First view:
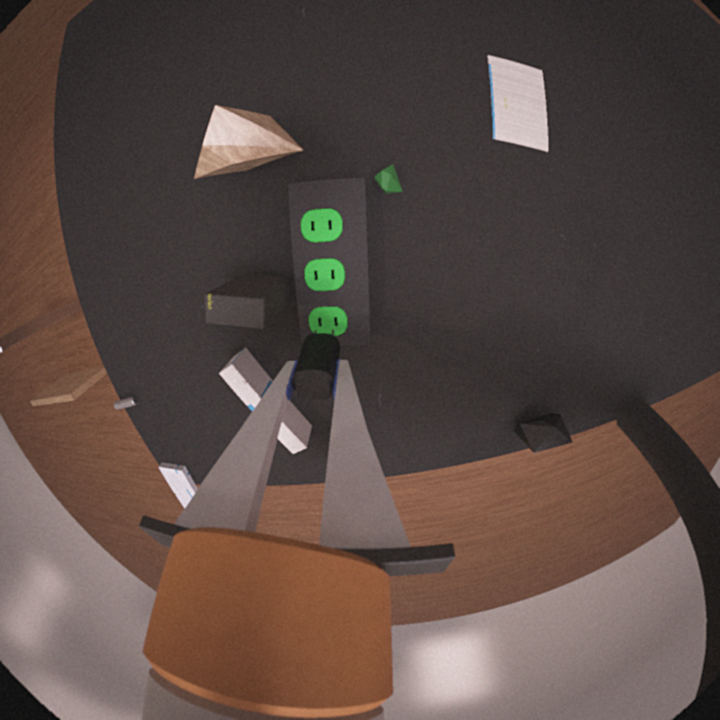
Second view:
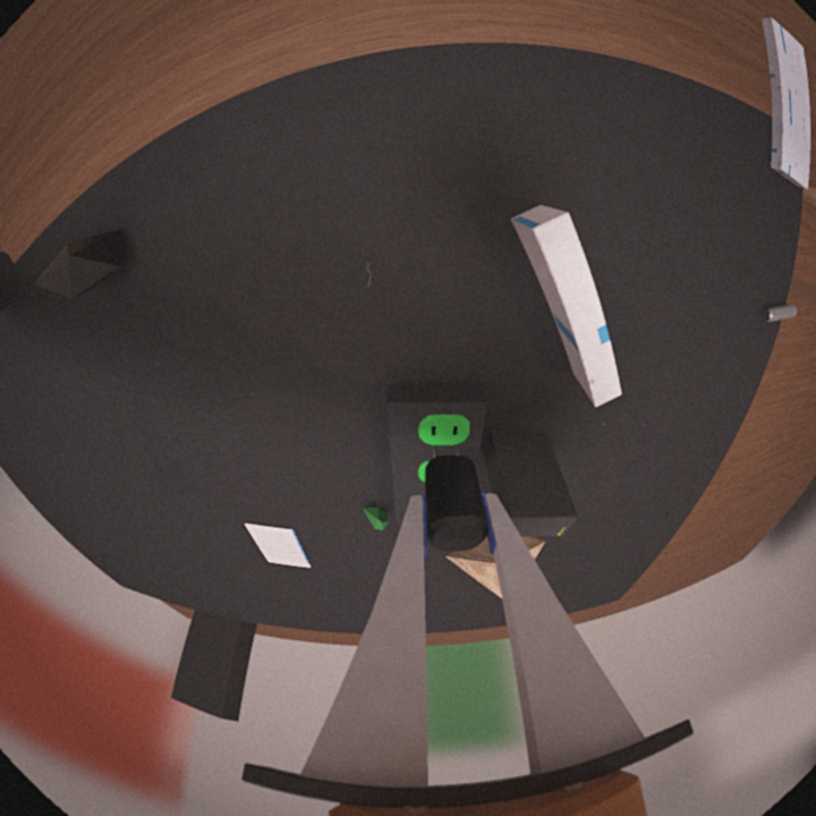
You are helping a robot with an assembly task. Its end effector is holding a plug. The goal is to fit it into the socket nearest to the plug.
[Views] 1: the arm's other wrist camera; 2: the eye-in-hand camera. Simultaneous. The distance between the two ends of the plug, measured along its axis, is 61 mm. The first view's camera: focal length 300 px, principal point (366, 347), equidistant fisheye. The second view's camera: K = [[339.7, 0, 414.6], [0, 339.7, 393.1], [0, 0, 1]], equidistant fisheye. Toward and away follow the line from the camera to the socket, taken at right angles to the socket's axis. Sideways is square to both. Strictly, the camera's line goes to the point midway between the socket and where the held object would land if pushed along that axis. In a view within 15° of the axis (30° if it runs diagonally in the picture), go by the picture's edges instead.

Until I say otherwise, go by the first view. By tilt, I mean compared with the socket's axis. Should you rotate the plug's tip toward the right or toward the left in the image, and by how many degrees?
Toward the right, 4°
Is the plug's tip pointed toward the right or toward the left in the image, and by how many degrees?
Toward the left, 4°
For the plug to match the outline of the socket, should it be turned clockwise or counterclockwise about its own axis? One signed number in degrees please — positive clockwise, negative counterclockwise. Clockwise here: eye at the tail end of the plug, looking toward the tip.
0
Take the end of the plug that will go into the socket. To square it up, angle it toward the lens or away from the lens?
Away from the lens
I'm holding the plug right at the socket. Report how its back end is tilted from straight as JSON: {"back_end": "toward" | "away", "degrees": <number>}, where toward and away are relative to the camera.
{"back_end": "away", "degrees": 8}
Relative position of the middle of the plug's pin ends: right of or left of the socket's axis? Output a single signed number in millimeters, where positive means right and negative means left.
0.9
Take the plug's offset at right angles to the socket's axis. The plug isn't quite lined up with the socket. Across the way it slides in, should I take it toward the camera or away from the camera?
toward
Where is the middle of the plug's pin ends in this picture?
(324, 333)
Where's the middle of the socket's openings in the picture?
(327, 321)
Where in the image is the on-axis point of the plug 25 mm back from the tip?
(320, 352)
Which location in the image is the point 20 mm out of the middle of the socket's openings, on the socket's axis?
(324, 330)
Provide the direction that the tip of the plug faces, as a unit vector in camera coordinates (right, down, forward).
[0.00, -0.54, 0.84]
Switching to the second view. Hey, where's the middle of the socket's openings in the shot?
(444, 430)
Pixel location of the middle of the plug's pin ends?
(446, 450)
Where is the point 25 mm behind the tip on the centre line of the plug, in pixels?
(450, 481)
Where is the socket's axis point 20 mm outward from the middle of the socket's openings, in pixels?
(446, 455)
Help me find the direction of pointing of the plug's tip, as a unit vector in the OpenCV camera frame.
[0.00, -0.44, 0.90]
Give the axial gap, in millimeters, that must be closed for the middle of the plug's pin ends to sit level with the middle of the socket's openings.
18.9 mm
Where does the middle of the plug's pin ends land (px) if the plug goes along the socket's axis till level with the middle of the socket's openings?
(444, 427)
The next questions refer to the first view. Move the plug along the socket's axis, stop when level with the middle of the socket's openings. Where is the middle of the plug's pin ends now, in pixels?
(328, 324)
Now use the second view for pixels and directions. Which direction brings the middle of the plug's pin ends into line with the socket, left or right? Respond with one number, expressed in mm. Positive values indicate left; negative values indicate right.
0.3
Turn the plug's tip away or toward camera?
toward
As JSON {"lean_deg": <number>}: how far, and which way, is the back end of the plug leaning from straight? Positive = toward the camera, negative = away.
{"lean_deg": 9}
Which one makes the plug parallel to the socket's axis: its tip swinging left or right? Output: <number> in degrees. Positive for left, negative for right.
-1
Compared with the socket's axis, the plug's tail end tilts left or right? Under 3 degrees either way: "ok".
ok
